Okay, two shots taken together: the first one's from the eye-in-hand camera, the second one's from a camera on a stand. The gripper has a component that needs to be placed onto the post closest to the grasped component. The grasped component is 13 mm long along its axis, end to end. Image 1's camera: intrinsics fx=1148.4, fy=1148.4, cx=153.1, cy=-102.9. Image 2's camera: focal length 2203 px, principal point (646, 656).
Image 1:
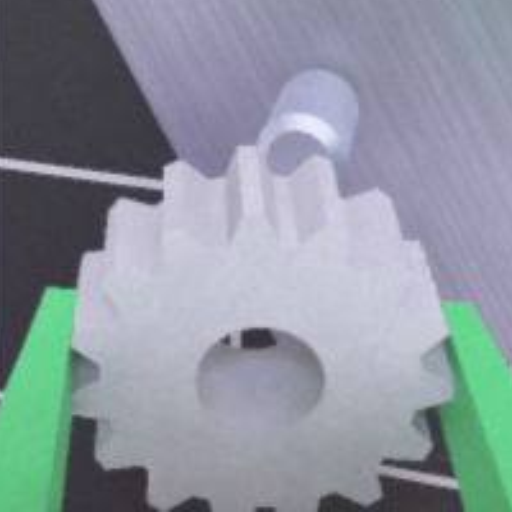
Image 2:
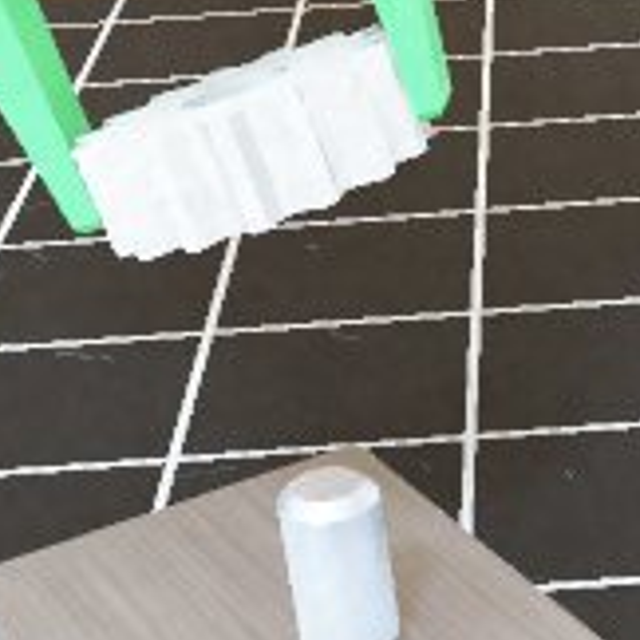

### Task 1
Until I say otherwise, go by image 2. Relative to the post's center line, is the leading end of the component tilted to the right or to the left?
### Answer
right
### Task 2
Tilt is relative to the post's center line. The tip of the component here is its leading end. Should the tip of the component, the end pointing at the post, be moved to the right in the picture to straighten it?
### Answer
No
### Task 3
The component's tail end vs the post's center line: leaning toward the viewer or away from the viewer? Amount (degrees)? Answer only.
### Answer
away, 10 deg
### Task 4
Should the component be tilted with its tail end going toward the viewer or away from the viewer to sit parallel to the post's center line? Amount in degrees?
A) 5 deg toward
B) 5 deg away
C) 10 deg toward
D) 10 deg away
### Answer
C
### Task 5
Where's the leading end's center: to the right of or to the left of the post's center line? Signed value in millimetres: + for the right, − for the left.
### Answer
0
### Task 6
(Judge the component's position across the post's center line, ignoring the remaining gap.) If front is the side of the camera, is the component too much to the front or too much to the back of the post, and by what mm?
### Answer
Too much to the back, 1 mm.
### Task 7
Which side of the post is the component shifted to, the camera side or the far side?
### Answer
The far side, 1 mm.
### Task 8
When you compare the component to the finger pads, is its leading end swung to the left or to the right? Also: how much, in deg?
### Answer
0 deg
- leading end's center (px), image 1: (252, 301)
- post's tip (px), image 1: (298, 160)
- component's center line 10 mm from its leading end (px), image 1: (258, 359)
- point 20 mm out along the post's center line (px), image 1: (276, 217)
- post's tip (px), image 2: (326, 484)
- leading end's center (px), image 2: (275, 192)
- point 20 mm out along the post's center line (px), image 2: (304, 347)
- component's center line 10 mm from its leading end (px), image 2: (244, 114)
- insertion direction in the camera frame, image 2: [0.06, 0.83, 0.55]
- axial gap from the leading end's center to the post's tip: 41 mm
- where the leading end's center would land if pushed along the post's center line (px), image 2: (322, 480)
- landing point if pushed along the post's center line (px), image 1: (302, 167)
